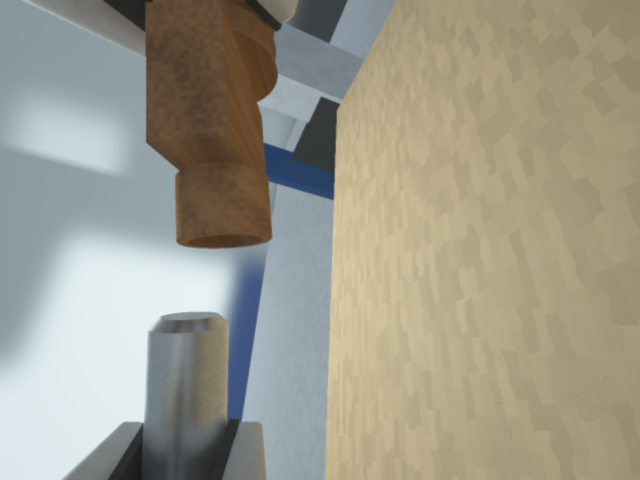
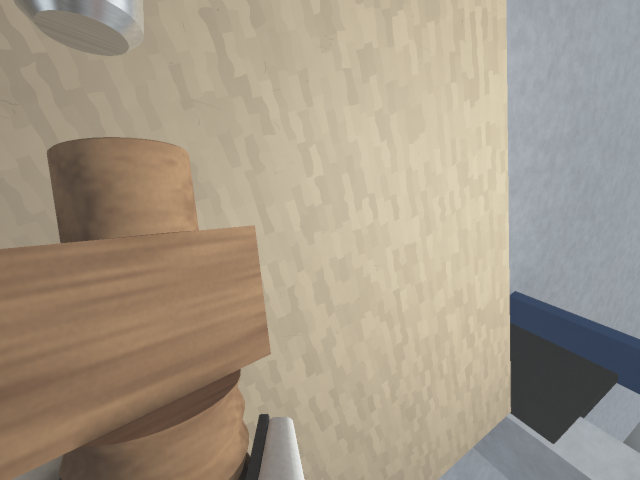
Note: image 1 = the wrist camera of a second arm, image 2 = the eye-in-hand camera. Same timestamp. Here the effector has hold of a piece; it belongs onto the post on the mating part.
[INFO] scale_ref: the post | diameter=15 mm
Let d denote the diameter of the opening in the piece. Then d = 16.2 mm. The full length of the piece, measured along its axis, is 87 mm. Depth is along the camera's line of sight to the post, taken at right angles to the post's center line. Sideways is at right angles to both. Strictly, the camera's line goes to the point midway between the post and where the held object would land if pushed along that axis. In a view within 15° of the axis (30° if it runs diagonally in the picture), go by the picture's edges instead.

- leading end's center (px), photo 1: (226, 241)
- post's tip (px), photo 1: (190, 315)
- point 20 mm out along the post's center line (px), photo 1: (193, 216)
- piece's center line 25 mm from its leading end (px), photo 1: (221, 137)
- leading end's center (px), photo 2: (124, 154)
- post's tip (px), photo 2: (84, 35)
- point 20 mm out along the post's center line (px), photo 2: (88, 174)
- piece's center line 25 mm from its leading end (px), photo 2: (144, 297)
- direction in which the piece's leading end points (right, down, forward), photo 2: [-0.12, -0.99, -0.05]
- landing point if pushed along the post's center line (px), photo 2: (122, 63)
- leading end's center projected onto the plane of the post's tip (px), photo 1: (224, 310)
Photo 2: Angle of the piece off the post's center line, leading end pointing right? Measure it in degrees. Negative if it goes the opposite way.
-6
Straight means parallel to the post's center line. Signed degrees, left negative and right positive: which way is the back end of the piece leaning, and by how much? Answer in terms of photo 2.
+6°
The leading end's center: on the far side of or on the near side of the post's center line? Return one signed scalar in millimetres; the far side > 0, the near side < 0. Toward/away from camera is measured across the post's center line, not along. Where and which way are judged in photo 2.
6
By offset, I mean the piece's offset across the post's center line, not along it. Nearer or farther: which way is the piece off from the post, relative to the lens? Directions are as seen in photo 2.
Farther
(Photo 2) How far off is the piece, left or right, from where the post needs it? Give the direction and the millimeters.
5 mm right
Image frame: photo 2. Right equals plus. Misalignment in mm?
5 mm
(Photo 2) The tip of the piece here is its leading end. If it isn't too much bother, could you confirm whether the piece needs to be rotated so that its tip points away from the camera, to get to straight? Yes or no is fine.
No
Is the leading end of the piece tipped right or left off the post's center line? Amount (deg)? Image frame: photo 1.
3 degrees right
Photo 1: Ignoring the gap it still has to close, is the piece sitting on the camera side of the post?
No
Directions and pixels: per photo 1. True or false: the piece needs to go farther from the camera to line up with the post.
False
